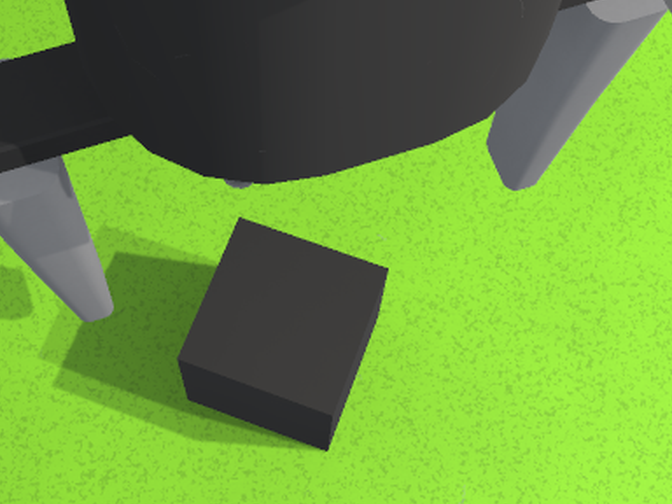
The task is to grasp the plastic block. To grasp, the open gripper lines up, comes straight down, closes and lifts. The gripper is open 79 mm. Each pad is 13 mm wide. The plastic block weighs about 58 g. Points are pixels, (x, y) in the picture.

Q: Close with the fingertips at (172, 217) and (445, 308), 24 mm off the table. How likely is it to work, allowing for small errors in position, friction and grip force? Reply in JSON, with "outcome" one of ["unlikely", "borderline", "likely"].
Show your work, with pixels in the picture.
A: Way in: clear.
The fingers overlap it by 12 mm from their tips.
Width at the pads: 41 mm
Once gripped, the pads press on it head-on.
Weight: about 58 g
Center of mass: (284, 336), 19 mm horizontally from the middle of where it's gripped
The pads can hold that.
Answer: {"outcome": "likely"}
